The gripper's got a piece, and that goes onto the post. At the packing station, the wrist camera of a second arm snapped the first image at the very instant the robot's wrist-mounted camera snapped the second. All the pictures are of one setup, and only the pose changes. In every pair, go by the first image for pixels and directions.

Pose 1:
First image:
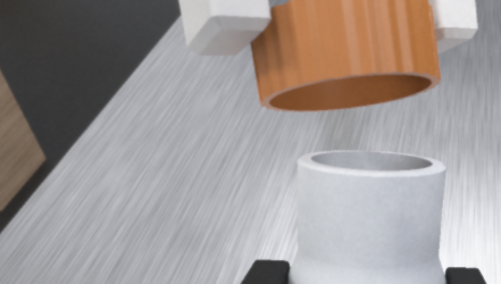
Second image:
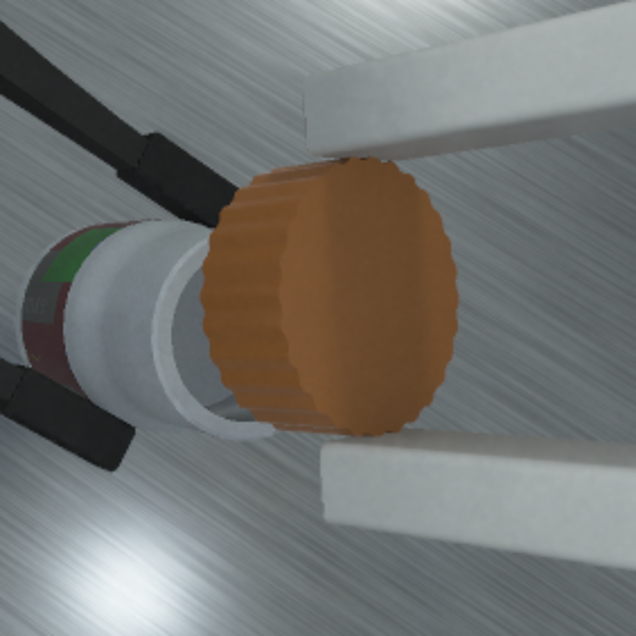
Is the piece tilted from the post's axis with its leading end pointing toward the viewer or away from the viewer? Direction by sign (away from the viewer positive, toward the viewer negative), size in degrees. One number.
-12
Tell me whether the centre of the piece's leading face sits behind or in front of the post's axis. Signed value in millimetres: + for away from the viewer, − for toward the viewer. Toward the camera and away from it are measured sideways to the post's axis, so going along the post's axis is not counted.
-3.0
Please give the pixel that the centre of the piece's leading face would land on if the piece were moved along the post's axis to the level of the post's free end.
(349, 161)
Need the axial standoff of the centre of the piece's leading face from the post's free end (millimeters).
13.7 mm

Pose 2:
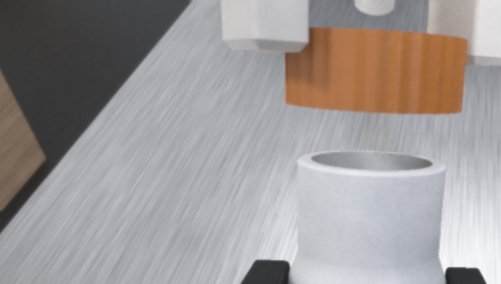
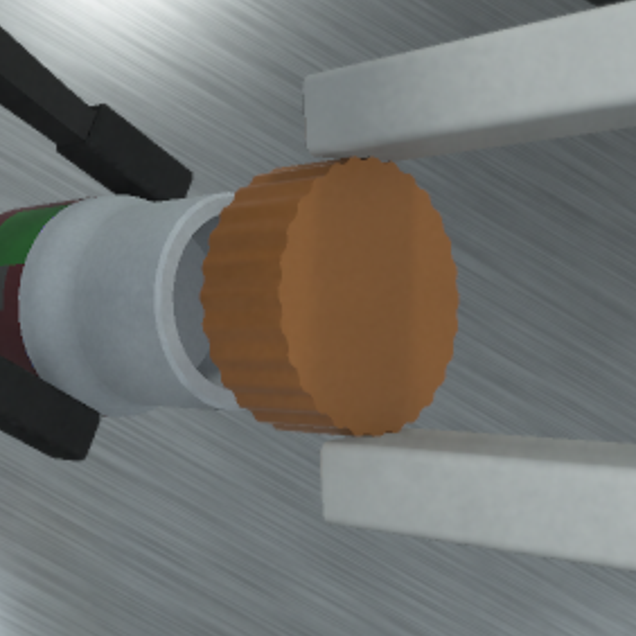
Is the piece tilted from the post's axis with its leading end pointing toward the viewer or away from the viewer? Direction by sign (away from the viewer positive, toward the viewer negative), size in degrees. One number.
0
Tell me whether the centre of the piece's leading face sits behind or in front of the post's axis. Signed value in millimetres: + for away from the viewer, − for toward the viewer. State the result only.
0.0
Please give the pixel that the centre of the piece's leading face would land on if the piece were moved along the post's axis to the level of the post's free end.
(372, 160)
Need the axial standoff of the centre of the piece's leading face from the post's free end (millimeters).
11.4 mm

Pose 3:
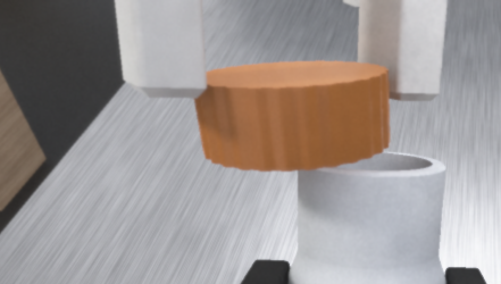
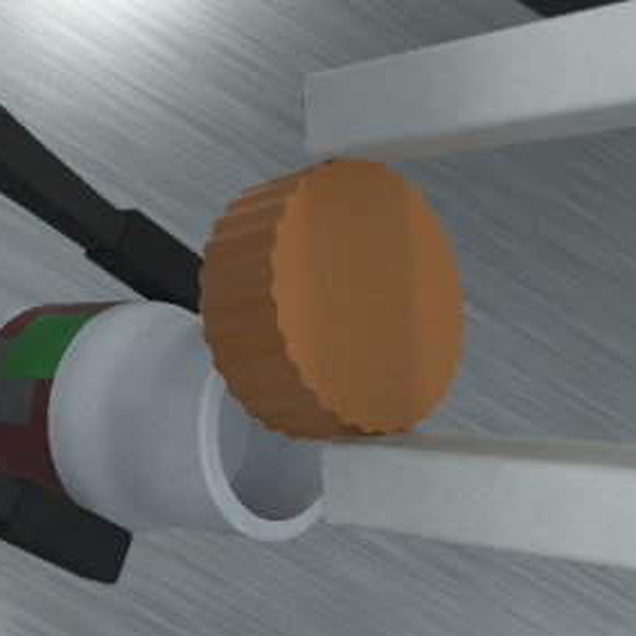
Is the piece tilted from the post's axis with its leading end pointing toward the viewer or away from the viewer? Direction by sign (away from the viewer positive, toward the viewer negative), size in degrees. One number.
7
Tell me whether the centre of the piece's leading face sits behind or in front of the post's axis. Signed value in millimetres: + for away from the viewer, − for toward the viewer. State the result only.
-7.0
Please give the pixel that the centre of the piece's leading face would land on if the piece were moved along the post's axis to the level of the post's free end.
(298, 162)
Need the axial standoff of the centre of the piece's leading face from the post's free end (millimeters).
3.6 mm

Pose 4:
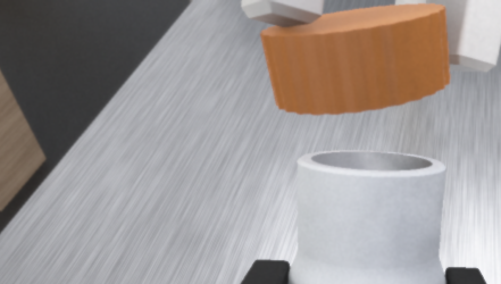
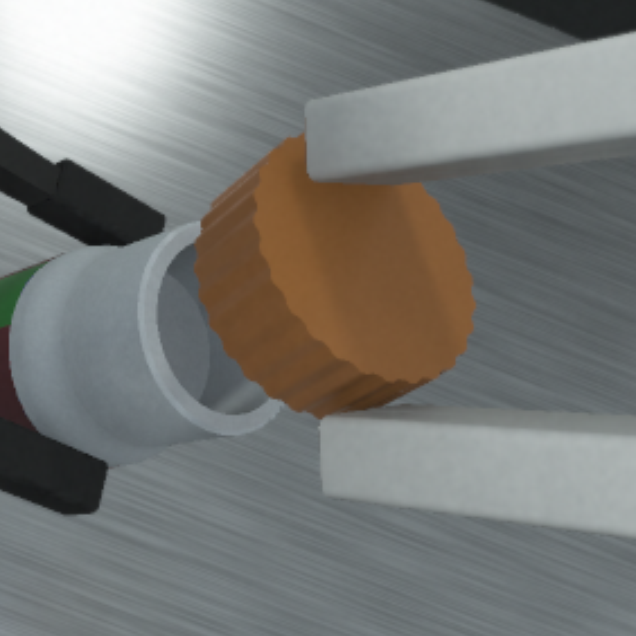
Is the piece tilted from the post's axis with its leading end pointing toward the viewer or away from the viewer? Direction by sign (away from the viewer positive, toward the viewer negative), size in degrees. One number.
10
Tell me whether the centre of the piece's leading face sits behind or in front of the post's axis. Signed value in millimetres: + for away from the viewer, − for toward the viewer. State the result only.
1.2
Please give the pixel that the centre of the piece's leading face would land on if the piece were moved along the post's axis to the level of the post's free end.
(360, 159)
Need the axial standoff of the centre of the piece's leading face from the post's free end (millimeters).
14.7 mm
